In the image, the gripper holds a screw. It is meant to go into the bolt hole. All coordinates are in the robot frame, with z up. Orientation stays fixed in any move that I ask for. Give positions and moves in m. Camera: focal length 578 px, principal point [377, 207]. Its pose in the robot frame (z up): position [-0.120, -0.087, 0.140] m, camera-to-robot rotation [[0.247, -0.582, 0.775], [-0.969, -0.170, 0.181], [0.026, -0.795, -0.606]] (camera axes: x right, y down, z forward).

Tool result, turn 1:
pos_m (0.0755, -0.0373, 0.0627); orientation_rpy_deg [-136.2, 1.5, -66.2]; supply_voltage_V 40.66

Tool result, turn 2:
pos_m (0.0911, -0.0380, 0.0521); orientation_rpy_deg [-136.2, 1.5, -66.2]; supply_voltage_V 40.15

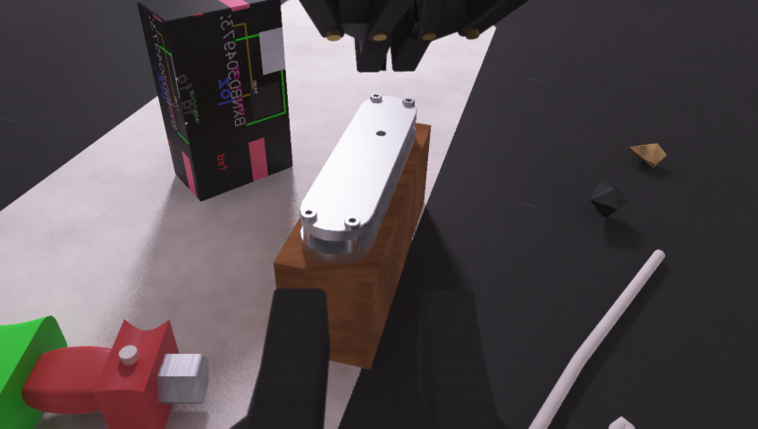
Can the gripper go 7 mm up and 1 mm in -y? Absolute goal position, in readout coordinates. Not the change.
(0.0911, -0.0390, 0.0591)

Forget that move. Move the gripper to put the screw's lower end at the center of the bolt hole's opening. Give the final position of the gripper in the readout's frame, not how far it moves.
(0.0950, -0.0372, 0.0218)
